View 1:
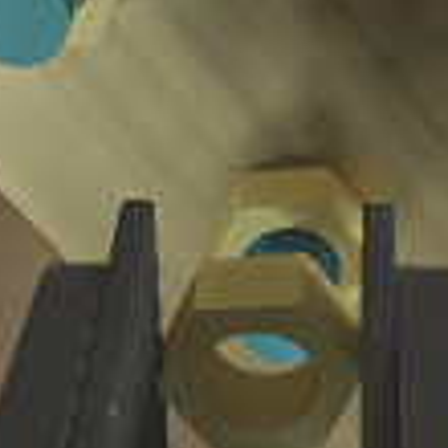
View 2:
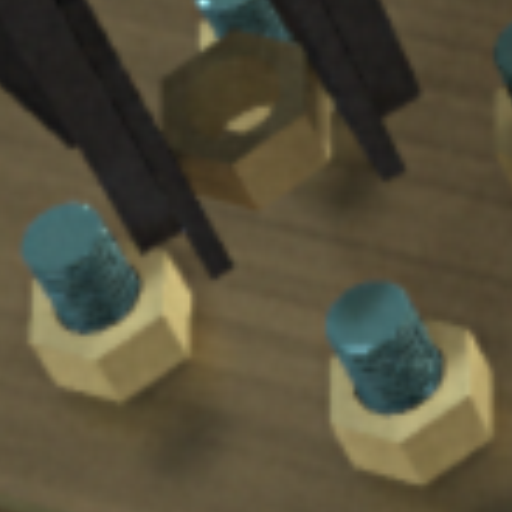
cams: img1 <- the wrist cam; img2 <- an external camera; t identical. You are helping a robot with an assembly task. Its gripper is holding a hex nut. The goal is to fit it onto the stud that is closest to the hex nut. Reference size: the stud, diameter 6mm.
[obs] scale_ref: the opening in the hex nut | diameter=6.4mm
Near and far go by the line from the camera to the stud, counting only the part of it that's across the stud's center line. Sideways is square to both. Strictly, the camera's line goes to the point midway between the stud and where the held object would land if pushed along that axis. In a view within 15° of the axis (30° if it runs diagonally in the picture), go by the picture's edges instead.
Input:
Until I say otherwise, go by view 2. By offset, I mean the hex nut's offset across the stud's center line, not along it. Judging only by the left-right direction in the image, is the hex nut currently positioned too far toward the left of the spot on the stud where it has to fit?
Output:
Yes
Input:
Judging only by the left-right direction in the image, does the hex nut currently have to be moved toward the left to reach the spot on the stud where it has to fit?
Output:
No
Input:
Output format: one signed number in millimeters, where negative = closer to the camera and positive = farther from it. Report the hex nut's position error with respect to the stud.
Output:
7.1
